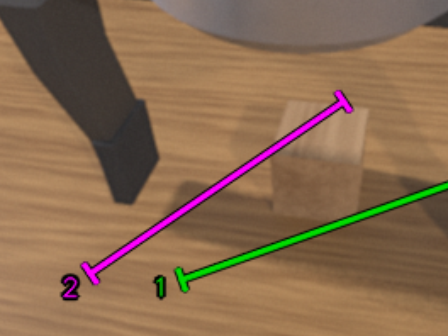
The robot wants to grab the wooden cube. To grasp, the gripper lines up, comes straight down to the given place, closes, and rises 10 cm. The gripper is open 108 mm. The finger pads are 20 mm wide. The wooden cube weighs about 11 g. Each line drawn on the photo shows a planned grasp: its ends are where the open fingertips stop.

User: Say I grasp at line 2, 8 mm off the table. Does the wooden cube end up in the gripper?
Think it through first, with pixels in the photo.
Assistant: Open fingertips: (90, 273) and (343, 101)
Way in: clear.
The fingers overlap it by 18 mm from their tips.
They meet a corner or a slope.
That's too steep for friction to hold.
Answer: No
